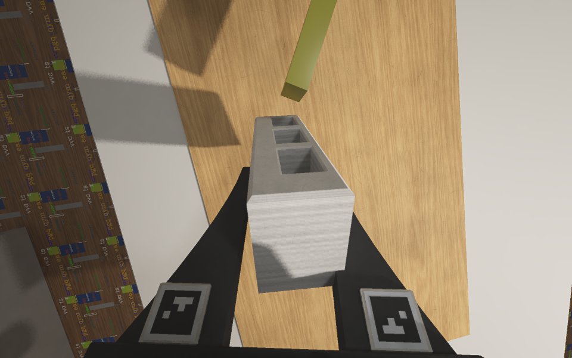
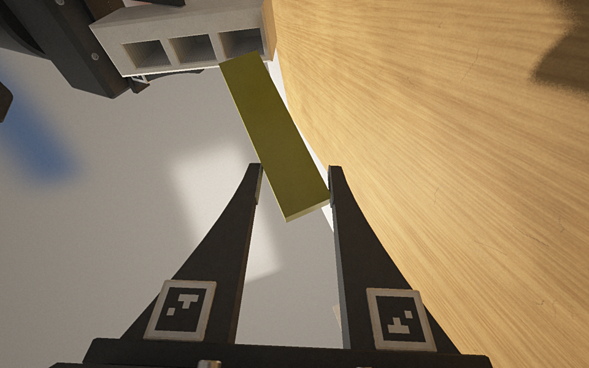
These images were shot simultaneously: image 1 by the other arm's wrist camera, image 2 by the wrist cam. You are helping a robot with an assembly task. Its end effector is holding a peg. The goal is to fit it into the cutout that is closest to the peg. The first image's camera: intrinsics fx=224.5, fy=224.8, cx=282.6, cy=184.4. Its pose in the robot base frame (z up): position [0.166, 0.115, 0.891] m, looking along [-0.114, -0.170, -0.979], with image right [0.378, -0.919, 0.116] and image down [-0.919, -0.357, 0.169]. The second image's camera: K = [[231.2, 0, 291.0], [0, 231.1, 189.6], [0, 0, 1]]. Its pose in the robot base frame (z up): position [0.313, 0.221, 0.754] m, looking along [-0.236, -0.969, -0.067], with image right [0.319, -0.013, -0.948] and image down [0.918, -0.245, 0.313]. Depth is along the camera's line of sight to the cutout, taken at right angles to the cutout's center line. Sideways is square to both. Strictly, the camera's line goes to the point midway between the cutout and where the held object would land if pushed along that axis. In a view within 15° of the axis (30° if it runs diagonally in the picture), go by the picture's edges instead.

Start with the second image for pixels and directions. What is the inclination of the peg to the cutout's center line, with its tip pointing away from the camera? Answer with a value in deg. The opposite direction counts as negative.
-3.3
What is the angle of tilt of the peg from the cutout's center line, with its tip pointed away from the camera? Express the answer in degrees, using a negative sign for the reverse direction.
-3.3
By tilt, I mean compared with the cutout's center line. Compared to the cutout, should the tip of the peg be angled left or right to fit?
Right.
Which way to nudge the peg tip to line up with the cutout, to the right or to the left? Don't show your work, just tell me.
left
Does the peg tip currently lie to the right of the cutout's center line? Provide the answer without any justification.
yes
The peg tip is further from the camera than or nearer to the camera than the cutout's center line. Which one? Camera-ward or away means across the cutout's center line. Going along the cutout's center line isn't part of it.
further
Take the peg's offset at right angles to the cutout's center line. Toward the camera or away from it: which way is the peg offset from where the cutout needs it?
Away
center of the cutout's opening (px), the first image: (283, 120)
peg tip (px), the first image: (292, 93)
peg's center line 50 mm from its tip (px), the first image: (319, 11)
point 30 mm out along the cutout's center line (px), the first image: (281, 66)
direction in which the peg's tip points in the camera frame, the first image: [-0.31, 0.95, 0.04]
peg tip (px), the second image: (240, 66)
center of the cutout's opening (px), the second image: (242, 44)
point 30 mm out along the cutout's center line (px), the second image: (232, 65)
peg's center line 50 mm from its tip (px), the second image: (272, 133)
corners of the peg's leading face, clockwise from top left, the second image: (218, 63), (257, 49), (260, 68), (225, 80)
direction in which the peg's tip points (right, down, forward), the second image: [-0.40, -0.87, 0.29]
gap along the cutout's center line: 16 mm
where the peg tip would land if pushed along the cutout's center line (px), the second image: (244, 55)
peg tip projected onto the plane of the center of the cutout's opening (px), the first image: (293, 120)
